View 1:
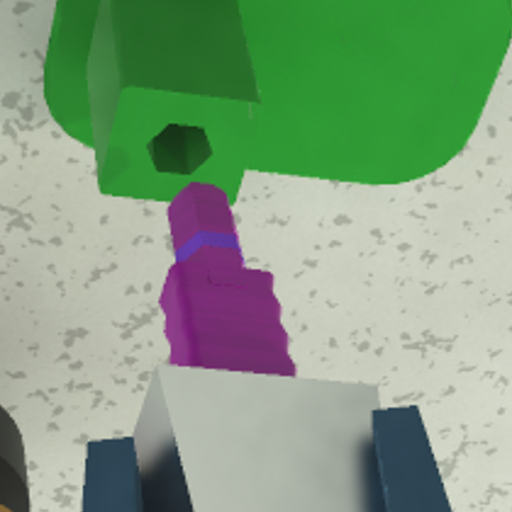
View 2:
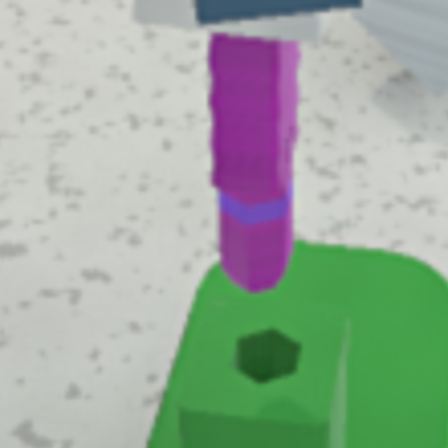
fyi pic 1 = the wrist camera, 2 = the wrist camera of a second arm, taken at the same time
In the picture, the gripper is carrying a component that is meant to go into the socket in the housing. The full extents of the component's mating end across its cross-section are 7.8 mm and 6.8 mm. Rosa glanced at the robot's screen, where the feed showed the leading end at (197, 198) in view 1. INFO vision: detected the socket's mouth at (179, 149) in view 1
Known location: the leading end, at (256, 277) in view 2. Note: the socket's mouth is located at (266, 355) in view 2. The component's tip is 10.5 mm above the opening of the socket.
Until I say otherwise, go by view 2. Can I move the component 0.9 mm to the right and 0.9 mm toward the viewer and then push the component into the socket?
Yes. It's already straight, so go ahead.
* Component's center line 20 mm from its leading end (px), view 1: (222, 318)
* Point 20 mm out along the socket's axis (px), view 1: (198, 258)
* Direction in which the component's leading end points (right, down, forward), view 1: [-0.13, -0.68, 0.72]
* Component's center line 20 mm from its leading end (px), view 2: (255, 119)
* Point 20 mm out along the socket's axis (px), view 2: (264, 212)
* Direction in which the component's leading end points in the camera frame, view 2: [-0.04, 0.86, 0.51]
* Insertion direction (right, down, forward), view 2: [-0.03, 0.85, 0.53]
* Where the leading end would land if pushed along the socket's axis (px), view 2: (257, 349)
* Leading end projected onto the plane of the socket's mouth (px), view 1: (187, 143)

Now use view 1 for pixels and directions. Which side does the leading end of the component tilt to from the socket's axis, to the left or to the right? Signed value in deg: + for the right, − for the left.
-1
